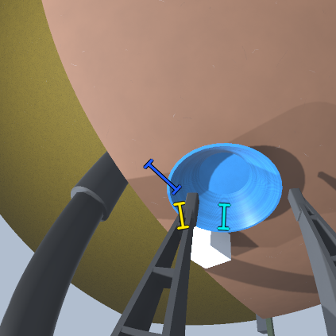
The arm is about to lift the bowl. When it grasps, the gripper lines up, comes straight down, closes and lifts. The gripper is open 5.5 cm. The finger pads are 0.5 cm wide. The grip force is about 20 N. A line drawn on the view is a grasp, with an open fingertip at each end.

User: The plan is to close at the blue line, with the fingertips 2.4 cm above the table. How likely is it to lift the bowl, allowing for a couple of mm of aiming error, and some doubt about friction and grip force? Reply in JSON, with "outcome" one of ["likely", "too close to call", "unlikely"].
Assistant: {"outcome": "unlikely"}
